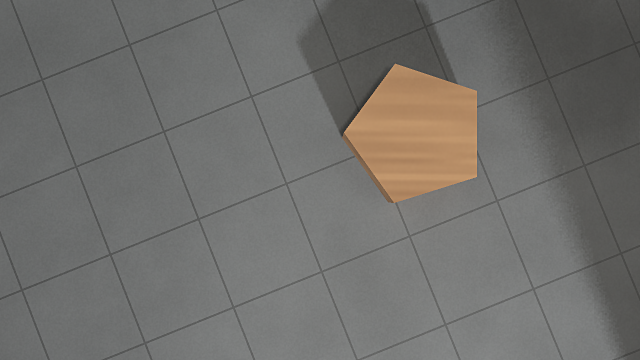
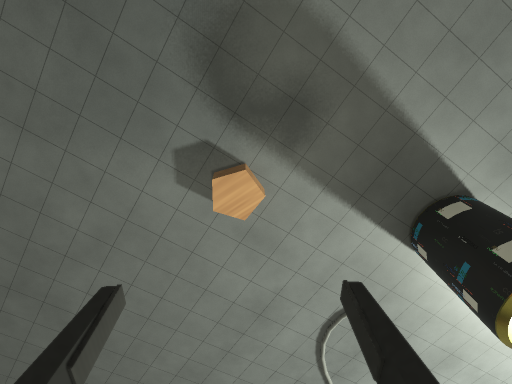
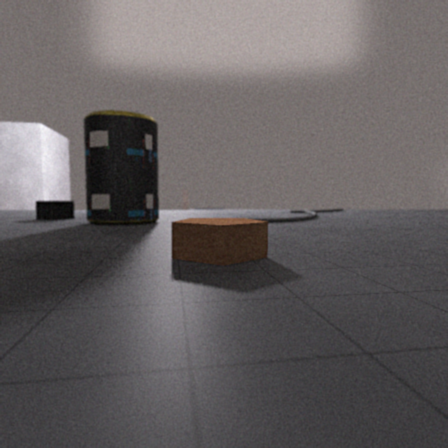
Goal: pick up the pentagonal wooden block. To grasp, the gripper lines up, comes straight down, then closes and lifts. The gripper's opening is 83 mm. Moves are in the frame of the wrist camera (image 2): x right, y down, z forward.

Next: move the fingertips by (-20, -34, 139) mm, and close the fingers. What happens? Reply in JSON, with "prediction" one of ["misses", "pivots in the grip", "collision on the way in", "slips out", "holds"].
{"prediction": "holds"}

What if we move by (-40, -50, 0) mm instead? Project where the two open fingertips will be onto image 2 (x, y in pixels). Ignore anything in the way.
(17, 161) and (237, 160)

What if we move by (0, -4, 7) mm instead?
(132, 278) and (335, 274)
